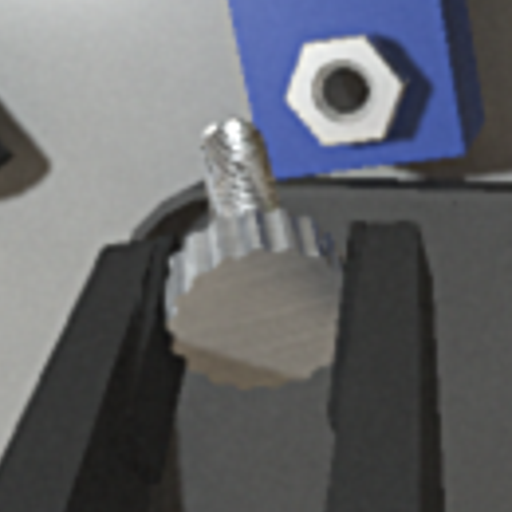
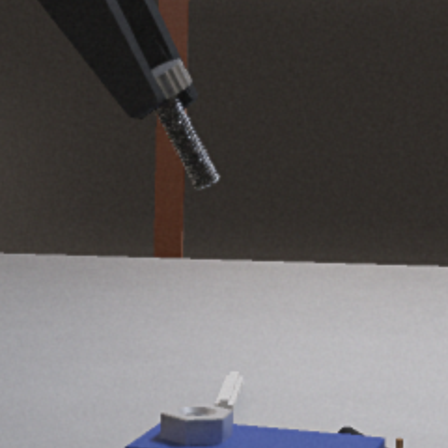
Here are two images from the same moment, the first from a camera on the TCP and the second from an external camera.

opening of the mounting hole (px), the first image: (343, 91)
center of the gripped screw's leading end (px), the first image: (233, 145)
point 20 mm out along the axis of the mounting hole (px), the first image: (319, 106)
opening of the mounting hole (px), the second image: (197, 411)
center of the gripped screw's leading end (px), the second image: (207, 183)
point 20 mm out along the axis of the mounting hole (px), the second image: (198, 345)
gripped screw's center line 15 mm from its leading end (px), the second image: (183, 137)
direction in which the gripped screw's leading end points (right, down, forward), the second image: [0.45, 0.84, 0.31]
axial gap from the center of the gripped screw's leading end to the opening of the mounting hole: 68 mm
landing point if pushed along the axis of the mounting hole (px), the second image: (201, 411)
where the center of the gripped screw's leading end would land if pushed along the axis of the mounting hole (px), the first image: (342, 84)
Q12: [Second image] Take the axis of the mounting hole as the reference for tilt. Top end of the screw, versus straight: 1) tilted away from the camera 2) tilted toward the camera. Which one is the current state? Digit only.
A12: 2
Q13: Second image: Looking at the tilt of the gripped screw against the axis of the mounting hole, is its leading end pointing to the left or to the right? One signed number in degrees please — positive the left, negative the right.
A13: -29
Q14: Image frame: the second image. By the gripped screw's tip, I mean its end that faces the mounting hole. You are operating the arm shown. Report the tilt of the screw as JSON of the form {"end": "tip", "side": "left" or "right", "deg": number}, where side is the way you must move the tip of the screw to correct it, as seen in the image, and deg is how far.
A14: {"end": "tip", "side": "left", "deg": 29}
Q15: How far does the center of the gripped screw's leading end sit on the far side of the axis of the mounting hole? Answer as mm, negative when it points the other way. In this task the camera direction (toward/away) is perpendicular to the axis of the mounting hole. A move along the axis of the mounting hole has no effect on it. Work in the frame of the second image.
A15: 0
